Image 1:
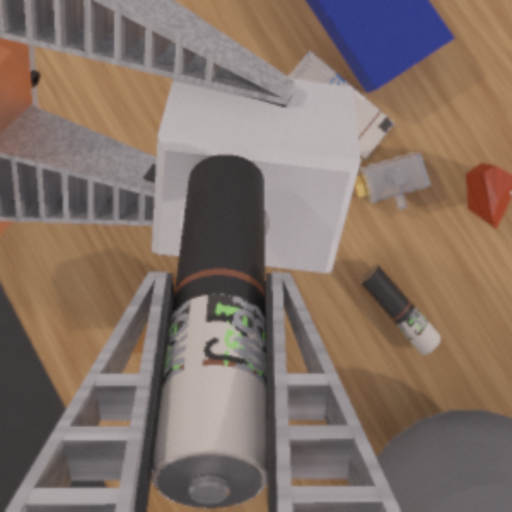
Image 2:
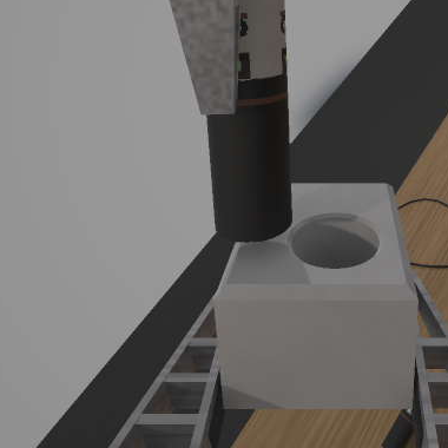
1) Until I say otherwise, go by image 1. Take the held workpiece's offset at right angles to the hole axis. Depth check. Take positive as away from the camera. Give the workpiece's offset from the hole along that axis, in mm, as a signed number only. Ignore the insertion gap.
-15

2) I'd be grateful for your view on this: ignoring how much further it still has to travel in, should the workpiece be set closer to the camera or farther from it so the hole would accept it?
farther

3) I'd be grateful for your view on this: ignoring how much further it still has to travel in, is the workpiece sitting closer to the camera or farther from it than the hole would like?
closer

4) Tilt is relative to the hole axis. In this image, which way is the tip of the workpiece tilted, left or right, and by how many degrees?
Left, 3.1 degrees

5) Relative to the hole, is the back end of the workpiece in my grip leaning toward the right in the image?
Yes

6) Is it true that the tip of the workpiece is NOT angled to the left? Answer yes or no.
no
